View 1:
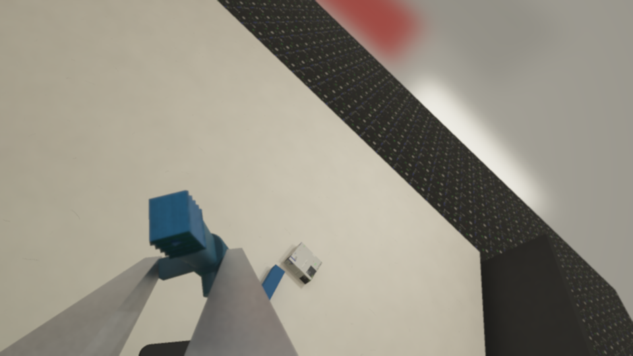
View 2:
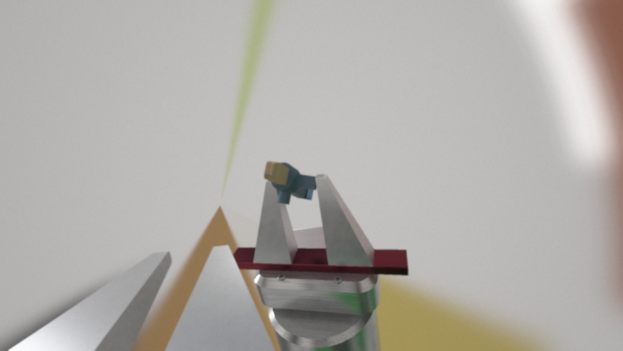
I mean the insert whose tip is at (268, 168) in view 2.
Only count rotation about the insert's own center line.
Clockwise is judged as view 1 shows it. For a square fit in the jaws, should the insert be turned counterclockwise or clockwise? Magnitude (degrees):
Clockwise, 11°
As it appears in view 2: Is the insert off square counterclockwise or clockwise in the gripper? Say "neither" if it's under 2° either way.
Clockwise
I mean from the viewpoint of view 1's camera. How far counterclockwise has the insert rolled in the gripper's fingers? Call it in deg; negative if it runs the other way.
11
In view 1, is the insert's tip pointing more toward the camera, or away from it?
Away
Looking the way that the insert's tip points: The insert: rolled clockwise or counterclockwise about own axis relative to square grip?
Counterclockwise
